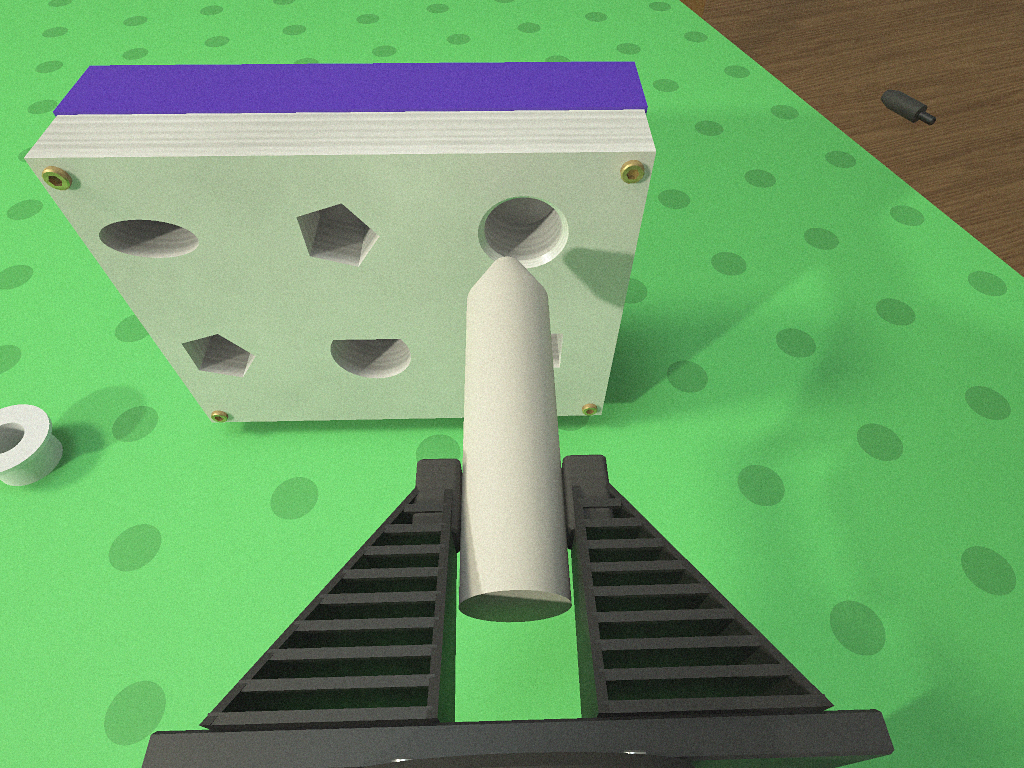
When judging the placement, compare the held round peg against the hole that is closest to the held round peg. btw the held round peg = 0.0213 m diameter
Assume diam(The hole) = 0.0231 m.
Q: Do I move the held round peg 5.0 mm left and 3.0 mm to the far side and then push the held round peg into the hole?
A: No. That move goes the wrong way. Move the held round peg 5.0 mm right and 3.0 mm to the far side. Then slide it straight in.

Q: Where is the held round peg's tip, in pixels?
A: (506, 267)

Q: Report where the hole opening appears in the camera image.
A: (523, 234)

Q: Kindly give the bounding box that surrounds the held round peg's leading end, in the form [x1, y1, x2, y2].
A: [491, 256, 521, 278]

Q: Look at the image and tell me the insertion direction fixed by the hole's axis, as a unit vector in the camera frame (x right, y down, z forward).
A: [-0.03, -0.80, 0.60]

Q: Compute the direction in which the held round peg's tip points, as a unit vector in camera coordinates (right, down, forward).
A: [-0.03, -0.82, 0.58]

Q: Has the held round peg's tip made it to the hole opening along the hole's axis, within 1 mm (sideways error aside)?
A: no

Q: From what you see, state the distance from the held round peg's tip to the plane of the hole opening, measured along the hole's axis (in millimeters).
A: 17.4 mm

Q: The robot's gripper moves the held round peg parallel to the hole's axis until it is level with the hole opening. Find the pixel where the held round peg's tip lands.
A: (505, 226)
